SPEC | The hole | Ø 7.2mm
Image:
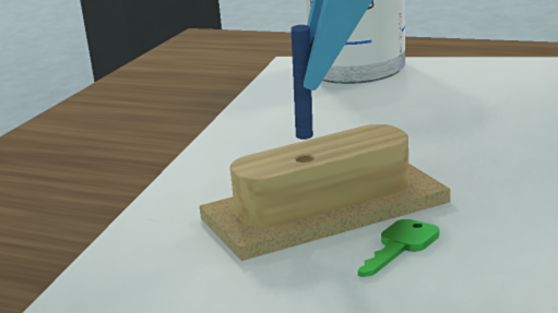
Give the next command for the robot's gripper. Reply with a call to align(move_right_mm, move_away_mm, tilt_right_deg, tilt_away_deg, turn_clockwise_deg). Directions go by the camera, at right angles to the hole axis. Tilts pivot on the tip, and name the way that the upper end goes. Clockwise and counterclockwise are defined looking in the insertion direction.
align(-0.5, -1.9, -2, 5, 0)

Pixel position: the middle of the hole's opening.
(304, 158)

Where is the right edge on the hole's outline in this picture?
(313, 157)

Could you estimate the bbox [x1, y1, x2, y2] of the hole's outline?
[295, 154, 313, 161]

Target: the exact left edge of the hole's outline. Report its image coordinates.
(295, 158)

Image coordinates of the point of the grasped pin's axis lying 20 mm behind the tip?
(302, 88)

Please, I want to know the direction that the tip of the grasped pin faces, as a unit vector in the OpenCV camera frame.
[0.08, 0.82, 0.57]

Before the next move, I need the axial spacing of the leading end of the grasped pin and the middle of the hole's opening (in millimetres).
8.8

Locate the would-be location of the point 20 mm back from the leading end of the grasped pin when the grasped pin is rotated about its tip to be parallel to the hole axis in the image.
(300, 86)
